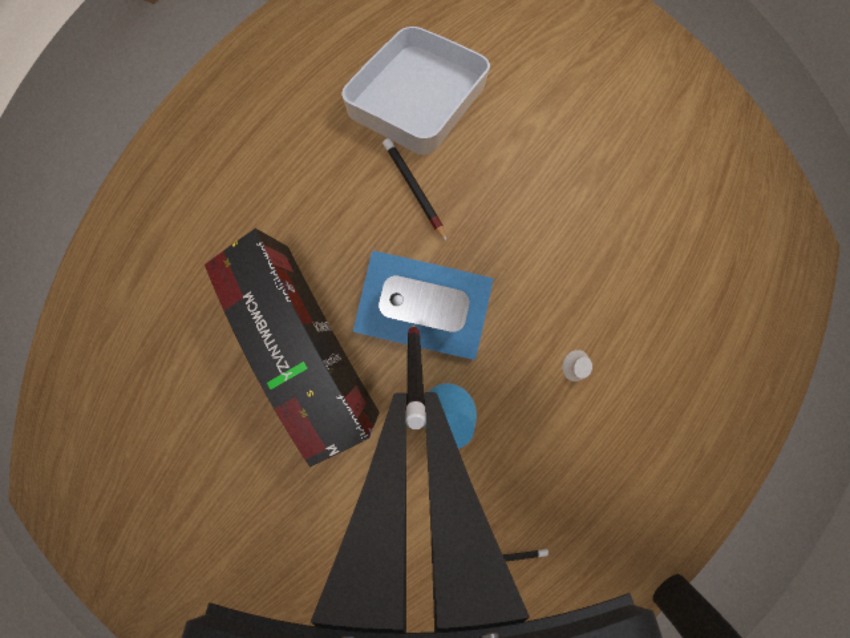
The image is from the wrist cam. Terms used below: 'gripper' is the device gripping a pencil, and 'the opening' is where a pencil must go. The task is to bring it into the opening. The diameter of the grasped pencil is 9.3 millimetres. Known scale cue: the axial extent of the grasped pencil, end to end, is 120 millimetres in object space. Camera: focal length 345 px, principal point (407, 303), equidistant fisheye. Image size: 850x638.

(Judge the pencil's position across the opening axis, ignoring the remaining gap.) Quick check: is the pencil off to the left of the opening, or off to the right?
It's off to the right.
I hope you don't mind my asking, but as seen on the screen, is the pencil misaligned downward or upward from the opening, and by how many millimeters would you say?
Downward, 21.1 mm
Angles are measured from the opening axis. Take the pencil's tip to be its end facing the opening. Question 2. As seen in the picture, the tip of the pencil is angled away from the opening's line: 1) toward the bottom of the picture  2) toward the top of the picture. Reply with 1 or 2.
2
